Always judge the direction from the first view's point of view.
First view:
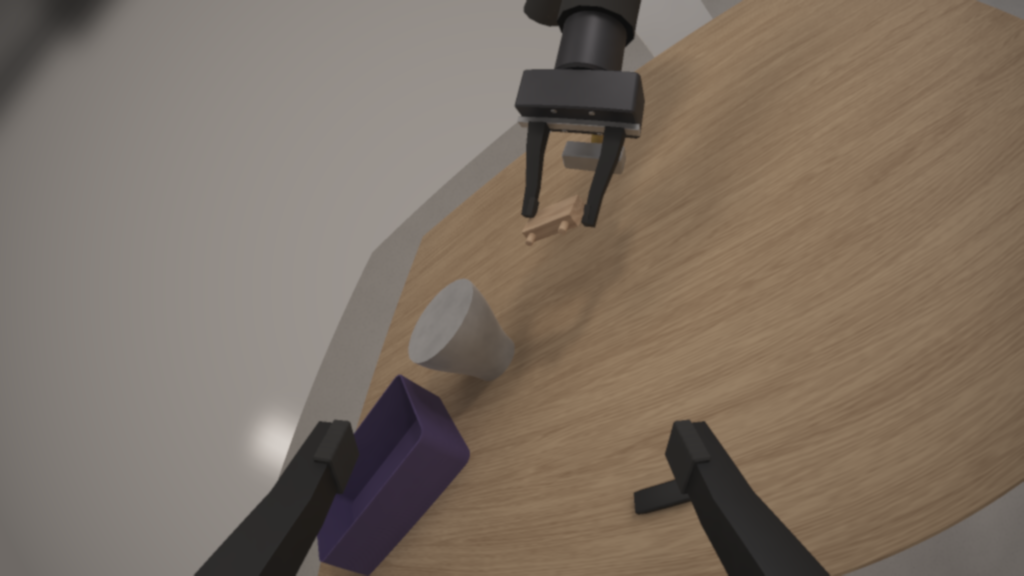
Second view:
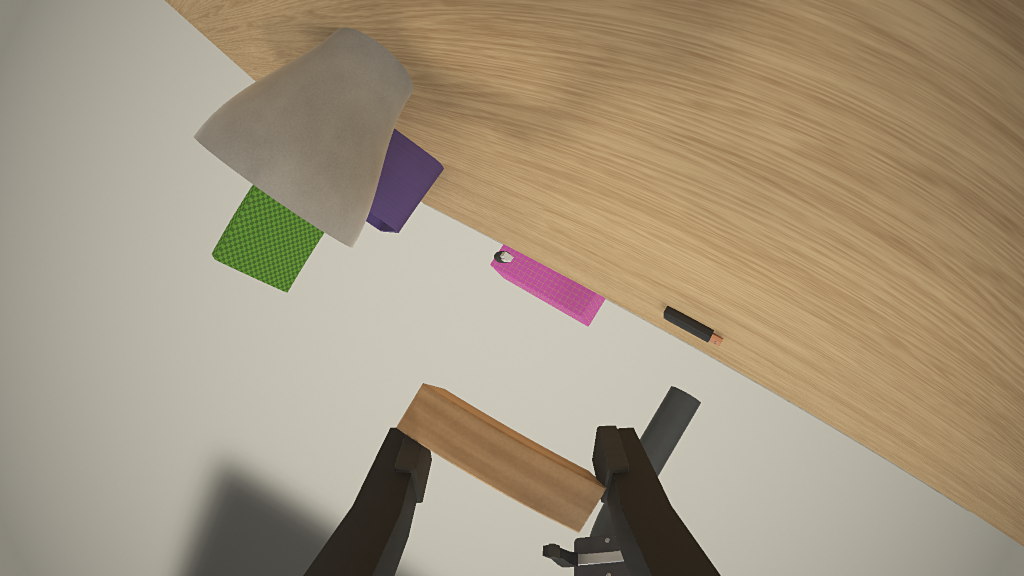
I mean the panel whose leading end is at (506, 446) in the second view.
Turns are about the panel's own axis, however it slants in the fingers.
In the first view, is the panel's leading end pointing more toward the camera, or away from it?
toward

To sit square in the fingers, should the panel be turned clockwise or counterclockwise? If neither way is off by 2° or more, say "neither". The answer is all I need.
clockwise

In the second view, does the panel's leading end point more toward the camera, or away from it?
away

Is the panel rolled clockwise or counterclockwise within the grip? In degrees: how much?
30.2° counterclockwise
